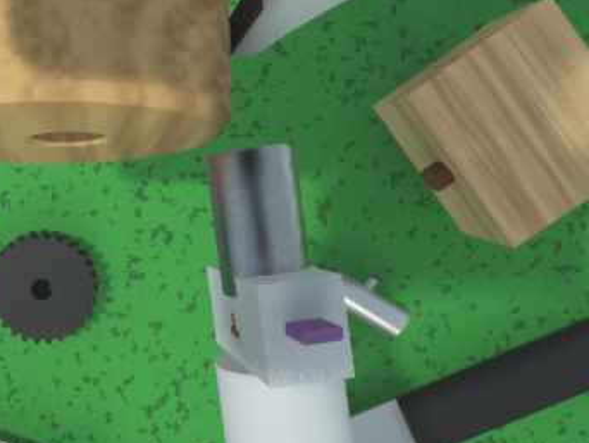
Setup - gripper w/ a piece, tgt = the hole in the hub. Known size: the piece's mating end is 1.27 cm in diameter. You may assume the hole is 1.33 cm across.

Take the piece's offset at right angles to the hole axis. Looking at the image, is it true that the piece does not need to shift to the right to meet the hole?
Yes

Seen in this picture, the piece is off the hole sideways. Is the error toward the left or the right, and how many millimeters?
Toward the right, 28.7 mm

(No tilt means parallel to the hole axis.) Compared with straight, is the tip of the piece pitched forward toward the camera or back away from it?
The tip is pitched forward toward the camera.

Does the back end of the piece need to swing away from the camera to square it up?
No

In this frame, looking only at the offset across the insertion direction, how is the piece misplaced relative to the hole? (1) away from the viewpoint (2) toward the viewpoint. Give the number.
2

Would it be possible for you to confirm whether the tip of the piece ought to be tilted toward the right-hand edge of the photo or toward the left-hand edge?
It ought to be tilted toward the right-hand edge.

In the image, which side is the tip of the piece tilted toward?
Left
